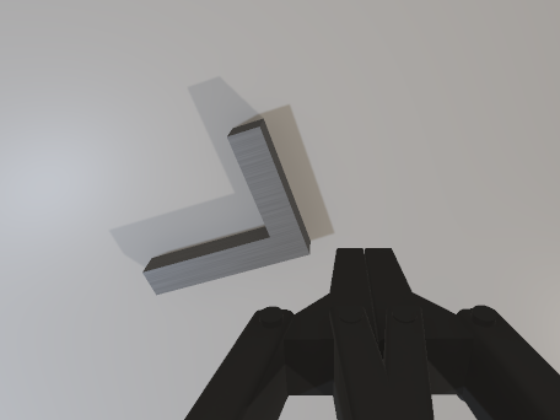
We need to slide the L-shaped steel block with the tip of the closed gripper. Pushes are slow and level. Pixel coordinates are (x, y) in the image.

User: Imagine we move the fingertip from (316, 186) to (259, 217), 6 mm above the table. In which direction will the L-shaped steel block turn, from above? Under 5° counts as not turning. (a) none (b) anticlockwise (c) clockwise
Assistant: a

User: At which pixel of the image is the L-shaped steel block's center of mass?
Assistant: (241, 228)
